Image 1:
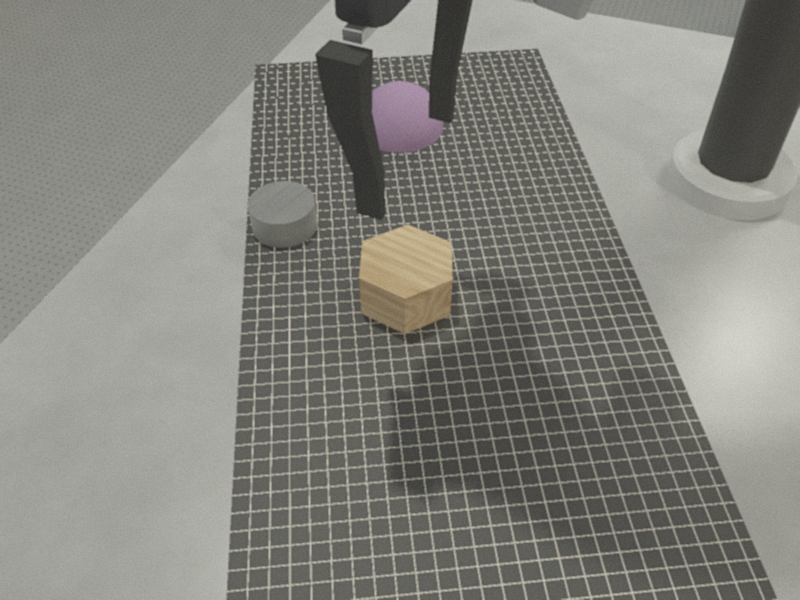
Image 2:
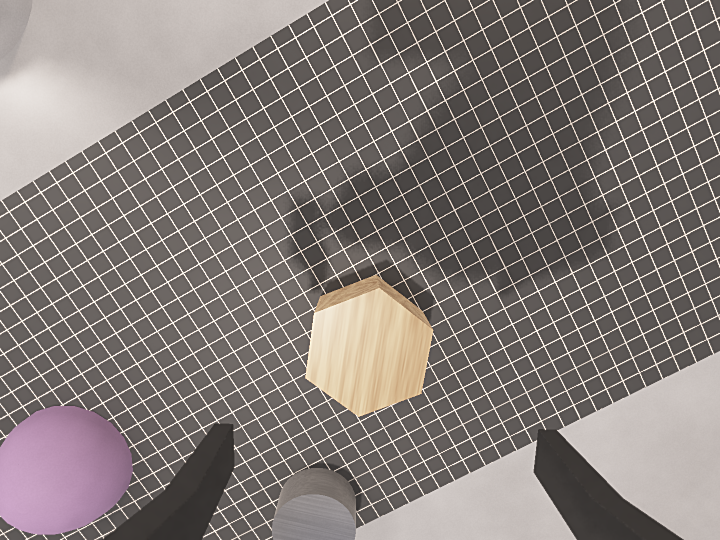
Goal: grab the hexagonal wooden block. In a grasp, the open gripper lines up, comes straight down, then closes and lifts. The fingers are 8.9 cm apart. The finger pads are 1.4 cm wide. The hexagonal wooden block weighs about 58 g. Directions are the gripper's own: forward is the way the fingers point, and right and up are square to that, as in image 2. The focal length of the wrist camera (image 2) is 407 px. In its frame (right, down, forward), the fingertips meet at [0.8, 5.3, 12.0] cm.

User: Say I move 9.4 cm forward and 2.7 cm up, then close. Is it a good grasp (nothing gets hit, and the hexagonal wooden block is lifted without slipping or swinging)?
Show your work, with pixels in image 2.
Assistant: Open fingertips: [287, 286] and [462, 290]
Their height above the table: 1.9 cm
Way in: clear.
The fingers overlap it by 1.5 cm from their tips.
They meet a corner or a slope.
That's too steep for friction to hold.
Answer: No.
